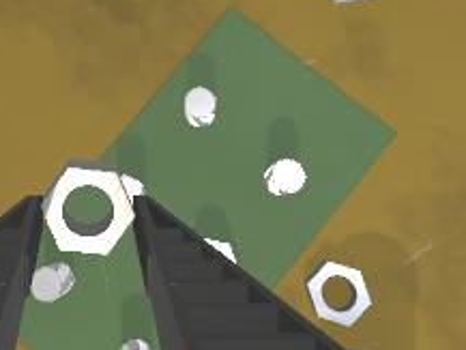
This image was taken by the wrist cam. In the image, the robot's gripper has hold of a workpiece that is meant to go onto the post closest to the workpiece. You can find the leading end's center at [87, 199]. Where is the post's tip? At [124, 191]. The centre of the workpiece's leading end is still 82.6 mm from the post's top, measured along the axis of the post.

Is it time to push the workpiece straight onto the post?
No. Tilt the workpiece's rear end 8.3° left and 16.7° toward the top of the picture, pivoting on its leading end. Move the workpiece 0.8 mm right and 4.3 mm toward the top of the picture. Then guide it straight on.
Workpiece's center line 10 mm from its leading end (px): [87, 210]
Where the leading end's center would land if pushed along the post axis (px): [122, 204]
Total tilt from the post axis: 18.7°
